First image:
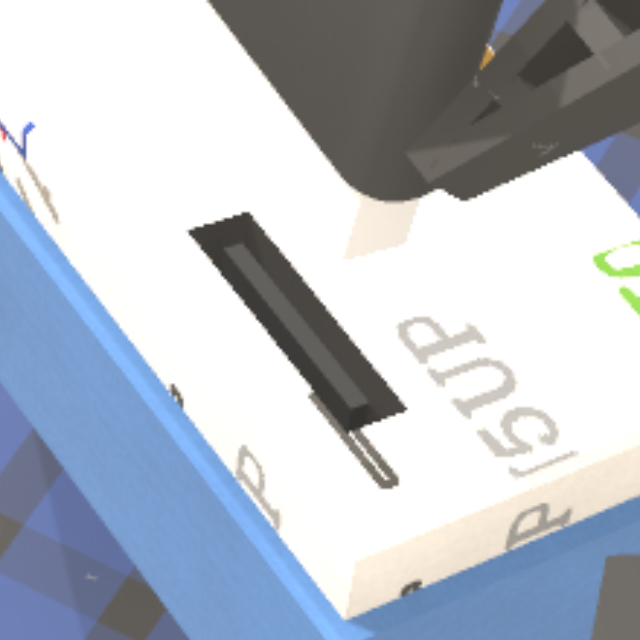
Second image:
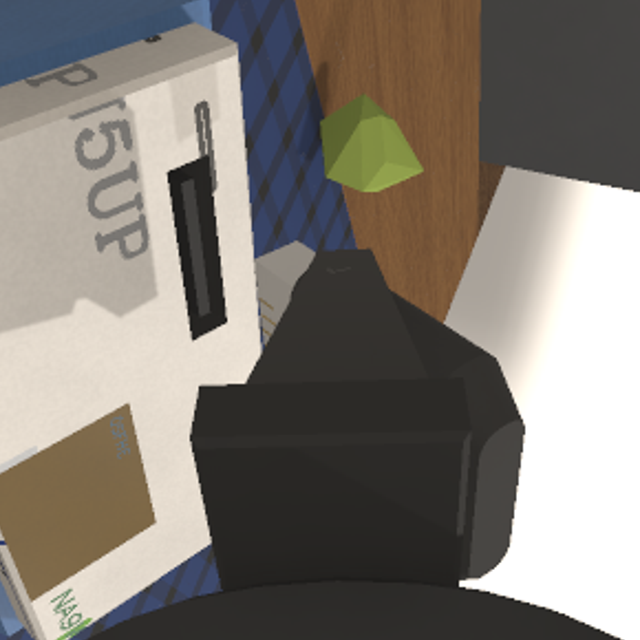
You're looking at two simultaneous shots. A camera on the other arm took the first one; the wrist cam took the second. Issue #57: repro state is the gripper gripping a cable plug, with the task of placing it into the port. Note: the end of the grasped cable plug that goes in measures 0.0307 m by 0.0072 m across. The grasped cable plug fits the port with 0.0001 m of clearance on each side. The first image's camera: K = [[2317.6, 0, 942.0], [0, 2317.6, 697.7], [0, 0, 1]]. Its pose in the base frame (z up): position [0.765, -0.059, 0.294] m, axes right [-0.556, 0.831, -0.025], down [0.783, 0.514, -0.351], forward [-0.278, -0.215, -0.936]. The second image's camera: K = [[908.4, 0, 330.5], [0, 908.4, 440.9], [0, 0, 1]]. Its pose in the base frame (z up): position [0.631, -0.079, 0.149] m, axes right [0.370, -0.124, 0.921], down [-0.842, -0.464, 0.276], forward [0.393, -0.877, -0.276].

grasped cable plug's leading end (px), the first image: [288, 142]
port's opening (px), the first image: [296, 319]
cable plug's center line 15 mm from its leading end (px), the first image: [320, 27]
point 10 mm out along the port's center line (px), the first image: [305, 250]
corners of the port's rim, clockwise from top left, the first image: [185, 230], [248, 211], [409, 410], [346, 433]
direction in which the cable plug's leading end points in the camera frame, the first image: [-0.40, 0.55, 0.73]
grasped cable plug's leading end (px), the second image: [284, 340]
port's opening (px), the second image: [199, 254]
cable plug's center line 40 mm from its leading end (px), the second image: [474, 488]
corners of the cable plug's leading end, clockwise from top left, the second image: [252, 258], [296, 240], [310, 408], [273, 427]
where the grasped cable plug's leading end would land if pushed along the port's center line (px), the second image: [202, 280]
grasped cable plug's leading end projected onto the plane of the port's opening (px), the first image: [271, 286]
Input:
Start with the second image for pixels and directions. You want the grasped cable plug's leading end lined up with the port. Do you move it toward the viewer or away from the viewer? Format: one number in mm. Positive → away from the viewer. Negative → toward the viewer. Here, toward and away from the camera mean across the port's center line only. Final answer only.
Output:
-3.8
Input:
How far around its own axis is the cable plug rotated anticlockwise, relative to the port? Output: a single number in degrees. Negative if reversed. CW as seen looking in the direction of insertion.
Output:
0
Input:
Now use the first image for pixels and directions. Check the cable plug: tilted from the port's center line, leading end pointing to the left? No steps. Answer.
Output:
yes
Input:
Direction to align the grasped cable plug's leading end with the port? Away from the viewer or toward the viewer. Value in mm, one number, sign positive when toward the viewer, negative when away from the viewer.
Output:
4.1
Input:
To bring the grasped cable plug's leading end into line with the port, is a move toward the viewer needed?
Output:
yes
